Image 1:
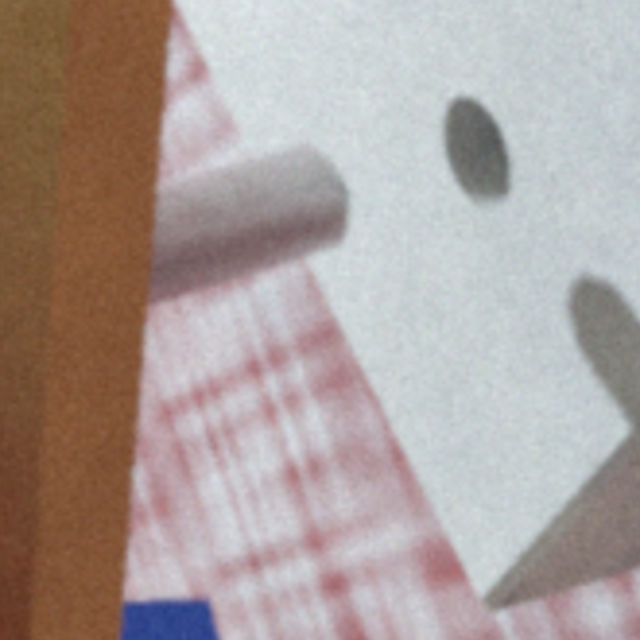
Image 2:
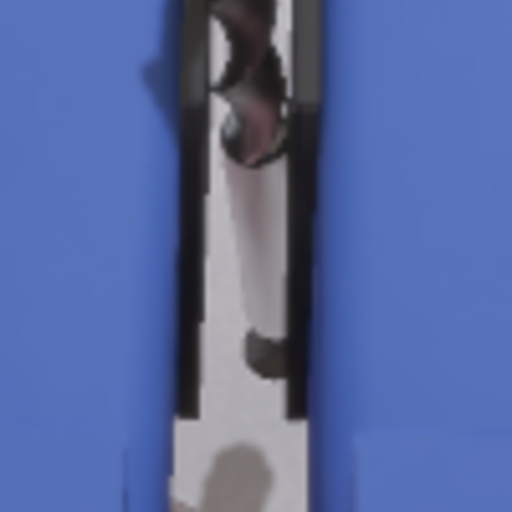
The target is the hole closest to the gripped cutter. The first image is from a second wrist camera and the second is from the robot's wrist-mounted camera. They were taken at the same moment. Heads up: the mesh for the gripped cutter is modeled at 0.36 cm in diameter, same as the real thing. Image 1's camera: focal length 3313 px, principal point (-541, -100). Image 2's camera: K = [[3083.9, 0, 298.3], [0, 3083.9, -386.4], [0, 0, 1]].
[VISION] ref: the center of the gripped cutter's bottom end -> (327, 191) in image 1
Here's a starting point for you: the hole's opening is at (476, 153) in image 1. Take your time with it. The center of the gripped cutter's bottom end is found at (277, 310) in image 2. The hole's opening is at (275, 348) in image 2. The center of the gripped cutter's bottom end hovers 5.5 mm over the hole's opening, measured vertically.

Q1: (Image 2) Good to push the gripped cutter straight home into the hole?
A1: Not yet. Tilt the gripped cutter's back end 3.8° to the right, pivoting on its leading end. Then slide it straight in.

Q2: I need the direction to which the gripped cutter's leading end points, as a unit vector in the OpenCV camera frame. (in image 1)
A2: [0.94, -0.26, 0.21]

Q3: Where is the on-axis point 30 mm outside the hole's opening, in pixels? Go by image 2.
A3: (286, 119)

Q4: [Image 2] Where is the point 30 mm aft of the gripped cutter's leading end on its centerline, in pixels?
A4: (247, 69)

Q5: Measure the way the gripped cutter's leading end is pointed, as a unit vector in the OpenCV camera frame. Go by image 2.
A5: [0.04, 0.57, 0.82]

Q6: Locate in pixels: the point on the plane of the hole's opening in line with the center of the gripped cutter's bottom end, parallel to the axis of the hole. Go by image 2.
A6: (275, 347)

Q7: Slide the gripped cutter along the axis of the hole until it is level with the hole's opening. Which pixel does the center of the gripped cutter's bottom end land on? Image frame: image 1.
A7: (476, 152)

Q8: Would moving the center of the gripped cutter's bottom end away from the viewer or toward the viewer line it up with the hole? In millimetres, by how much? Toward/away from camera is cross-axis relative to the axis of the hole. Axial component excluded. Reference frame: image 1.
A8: 0.0 mm
